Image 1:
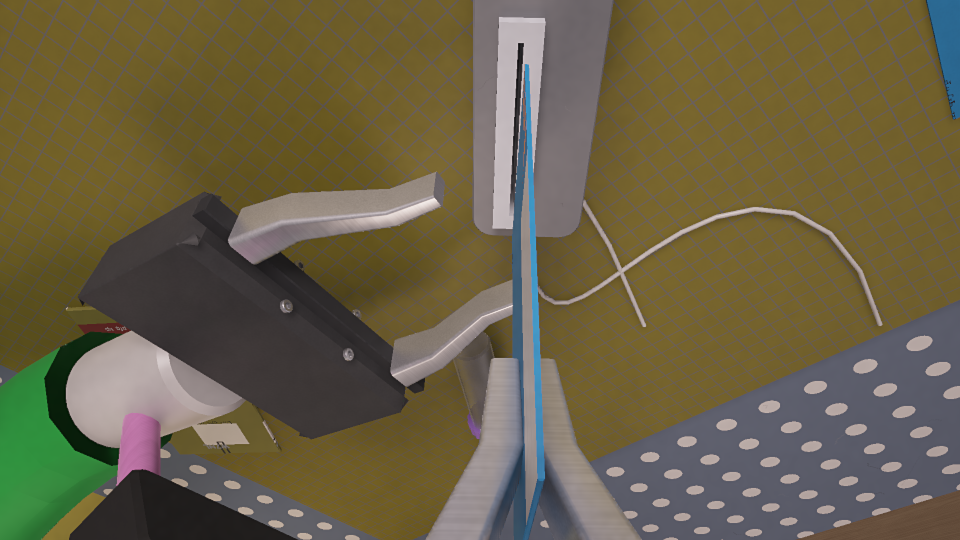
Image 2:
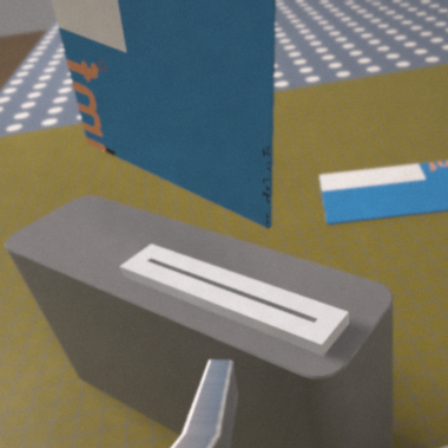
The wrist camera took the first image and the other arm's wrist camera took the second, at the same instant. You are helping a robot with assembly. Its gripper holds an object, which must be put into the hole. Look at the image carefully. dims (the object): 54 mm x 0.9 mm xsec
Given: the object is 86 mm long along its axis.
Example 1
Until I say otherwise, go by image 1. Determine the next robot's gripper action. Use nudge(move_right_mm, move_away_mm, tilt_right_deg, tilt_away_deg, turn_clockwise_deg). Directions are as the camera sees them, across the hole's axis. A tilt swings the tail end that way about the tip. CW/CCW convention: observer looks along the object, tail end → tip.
nudge(-0.8, 8.3, 0, -11, 0)
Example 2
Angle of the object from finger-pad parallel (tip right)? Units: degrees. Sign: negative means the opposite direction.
1
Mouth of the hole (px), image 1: [515, 138]
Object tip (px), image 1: [519, 162]
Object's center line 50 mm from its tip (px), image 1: [522, 339]
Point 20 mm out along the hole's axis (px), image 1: [516, 175]
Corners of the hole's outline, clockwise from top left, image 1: [517, 46], [523, 46], [513, 214], [509, 213]
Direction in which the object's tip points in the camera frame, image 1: [0.03, -0.79, 0.62]
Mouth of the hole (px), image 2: [224, 287]
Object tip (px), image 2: [172, 182]
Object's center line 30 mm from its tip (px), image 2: [154, 44]
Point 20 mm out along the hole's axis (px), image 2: [206, 218]
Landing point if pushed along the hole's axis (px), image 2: [200, 277]
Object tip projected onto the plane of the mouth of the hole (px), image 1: [518, 111]
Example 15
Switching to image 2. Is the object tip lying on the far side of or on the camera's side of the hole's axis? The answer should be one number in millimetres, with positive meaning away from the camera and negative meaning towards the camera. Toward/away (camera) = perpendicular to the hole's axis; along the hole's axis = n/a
7
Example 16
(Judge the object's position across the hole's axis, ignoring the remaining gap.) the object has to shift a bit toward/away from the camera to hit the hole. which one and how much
toward, 7 mm
